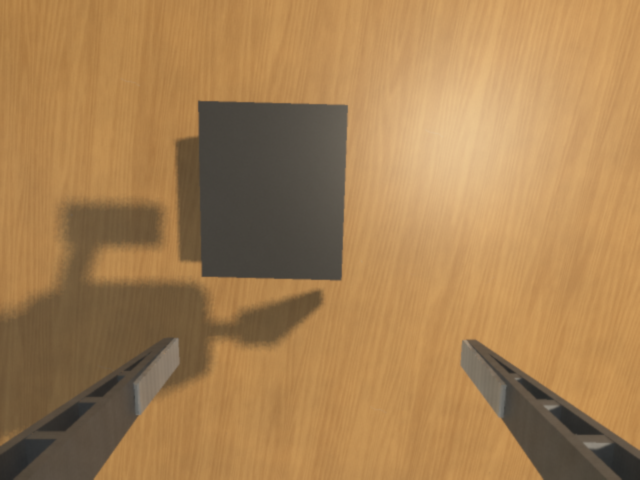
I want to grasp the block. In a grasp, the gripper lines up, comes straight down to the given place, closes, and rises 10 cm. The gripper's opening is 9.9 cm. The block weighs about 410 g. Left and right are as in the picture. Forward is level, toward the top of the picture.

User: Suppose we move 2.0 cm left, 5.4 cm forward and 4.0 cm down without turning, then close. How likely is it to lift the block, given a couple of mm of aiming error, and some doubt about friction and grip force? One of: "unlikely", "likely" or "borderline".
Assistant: borderline

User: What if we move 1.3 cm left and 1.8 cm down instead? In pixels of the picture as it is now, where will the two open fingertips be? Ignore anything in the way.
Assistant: (161, 330) and (411, 332)
